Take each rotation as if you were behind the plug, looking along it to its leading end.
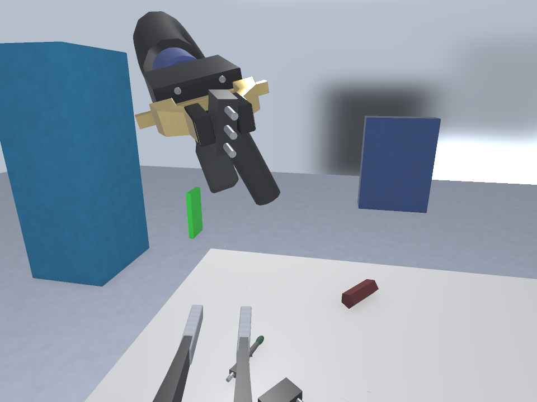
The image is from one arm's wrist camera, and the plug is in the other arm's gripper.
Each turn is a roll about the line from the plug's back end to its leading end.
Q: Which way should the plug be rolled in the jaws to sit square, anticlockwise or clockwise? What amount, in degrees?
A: Clockwise, 14.1°
